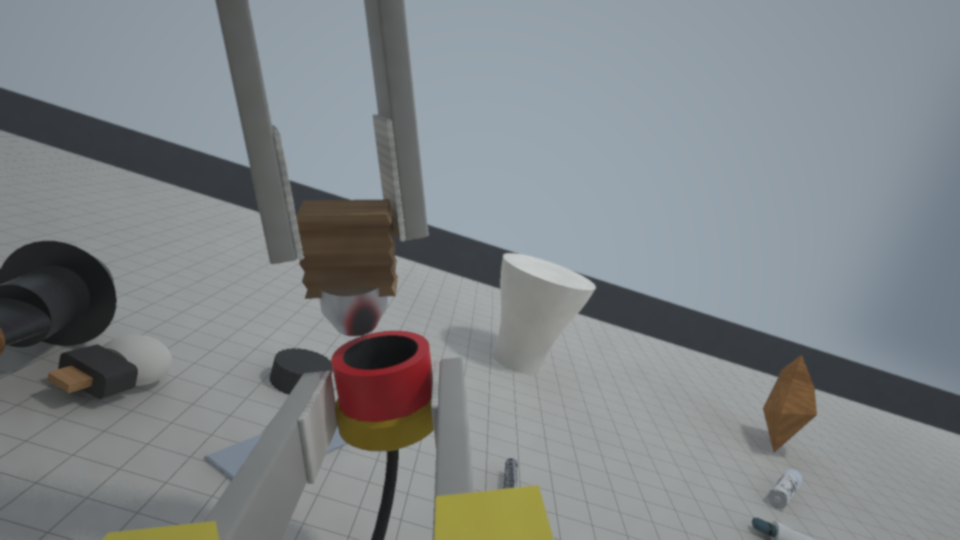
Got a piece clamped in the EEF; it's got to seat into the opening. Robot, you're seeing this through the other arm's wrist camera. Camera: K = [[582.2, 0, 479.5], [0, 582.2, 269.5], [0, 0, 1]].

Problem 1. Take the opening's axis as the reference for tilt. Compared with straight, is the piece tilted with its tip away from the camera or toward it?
It's tilted with its tip away from the camera.
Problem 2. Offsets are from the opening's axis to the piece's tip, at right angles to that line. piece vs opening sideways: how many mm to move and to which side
5.7 mm, right
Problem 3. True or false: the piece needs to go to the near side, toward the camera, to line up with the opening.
True
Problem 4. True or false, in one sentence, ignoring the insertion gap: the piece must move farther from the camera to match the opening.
False, it must not move farther from the camera.
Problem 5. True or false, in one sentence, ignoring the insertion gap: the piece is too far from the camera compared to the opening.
True, it is too far from the camera.
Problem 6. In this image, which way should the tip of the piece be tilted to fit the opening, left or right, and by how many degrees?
Right, 2.6 degrees
